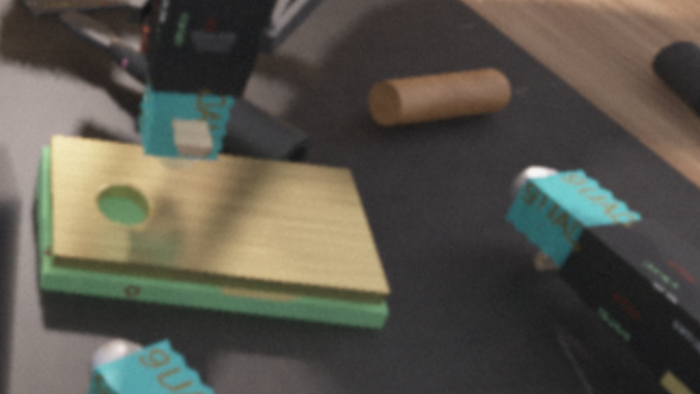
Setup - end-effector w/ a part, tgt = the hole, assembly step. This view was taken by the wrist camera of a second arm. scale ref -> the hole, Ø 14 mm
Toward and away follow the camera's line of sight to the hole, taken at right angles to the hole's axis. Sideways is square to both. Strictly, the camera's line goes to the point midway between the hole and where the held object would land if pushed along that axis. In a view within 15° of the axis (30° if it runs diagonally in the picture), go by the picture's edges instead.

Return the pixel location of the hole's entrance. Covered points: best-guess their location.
(124, 203)

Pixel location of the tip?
(173, 156)

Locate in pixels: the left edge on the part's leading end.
(153, 151)

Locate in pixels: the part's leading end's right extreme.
(193, 161)

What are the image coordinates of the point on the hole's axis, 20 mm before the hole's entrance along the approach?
(141, 149)

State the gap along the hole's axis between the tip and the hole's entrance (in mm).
9 mm

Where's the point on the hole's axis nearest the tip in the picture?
(131, 178)

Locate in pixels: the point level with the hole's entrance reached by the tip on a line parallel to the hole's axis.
(164, 180)

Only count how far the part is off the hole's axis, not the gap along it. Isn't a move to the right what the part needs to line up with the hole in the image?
No

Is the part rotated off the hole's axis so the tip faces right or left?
right

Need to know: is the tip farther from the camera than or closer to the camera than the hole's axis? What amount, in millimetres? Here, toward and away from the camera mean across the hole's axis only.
farther, 13 mm

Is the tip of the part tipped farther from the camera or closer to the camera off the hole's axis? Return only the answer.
closer

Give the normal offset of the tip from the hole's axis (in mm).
15 mm
